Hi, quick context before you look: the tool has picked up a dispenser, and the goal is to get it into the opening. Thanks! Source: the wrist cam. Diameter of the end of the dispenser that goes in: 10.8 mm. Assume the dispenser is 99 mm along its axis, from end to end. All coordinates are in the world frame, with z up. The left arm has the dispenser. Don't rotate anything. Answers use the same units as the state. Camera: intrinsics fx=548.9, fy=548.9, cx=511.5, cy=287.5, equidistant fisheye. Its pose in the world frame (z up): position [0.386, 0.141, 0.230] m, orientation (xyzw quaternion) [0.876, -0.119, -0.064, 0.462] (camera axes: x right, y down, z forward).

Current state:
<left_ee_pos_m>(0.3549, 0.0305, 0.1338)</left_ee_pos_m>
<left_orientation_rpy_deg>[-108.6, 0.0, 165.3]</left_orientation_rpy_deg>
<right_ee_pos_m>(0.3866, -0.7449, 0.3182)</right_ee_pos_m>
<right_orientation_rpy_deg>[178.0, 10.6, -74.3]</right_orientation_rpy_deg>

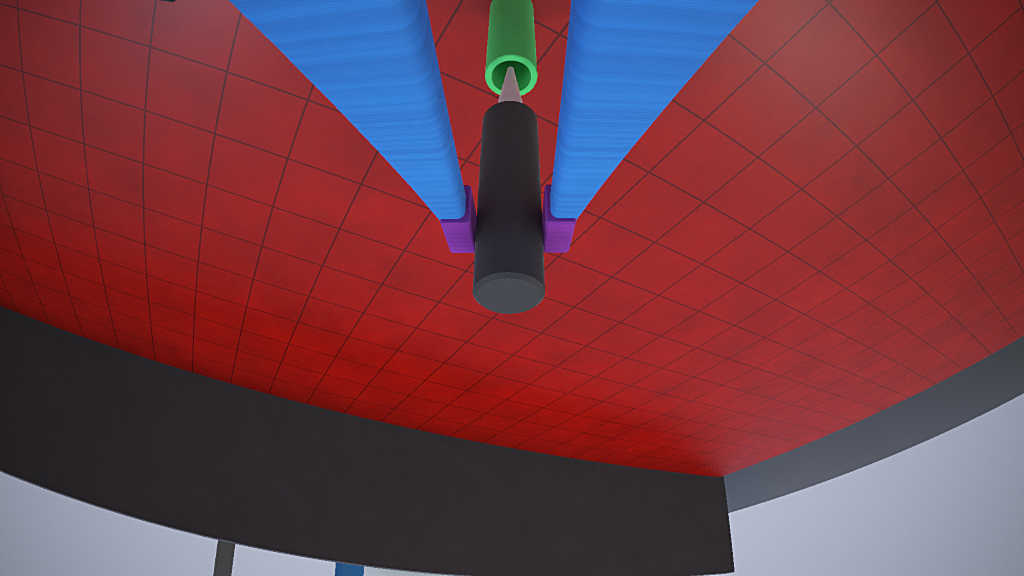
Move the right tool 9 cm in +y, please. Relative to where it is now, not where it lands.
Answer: (0.0000, 0.0900, 0.0000)
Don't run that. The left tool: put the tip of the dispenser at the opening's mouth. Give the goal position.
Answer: (0.3542, 0.0269, 0.1336)
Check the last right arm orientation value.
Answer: [178.0, 10.6, -74.3]
